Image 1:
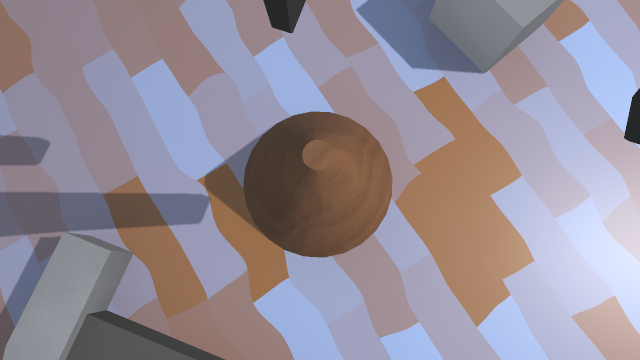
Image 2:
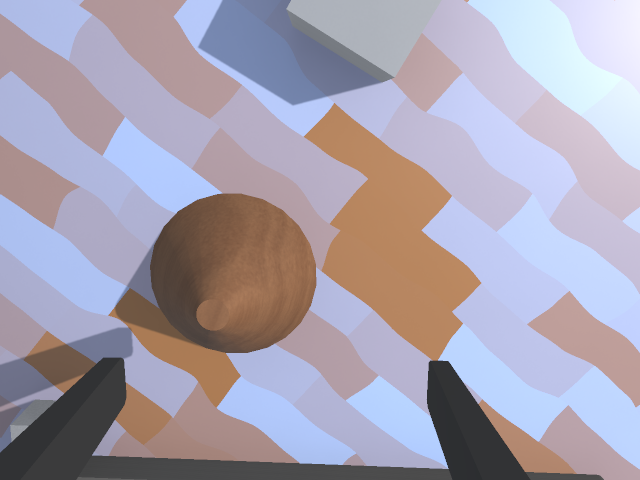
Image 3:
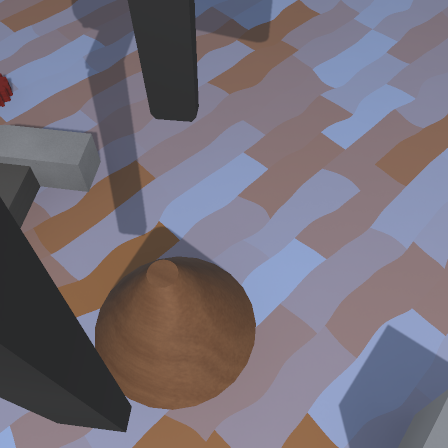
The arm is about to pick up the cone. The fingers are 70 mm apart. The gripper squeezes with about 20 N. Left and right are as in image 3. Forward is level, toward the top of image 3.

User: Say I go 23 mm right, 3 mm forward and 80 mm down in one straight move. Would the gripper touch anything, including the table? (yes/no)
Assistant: no
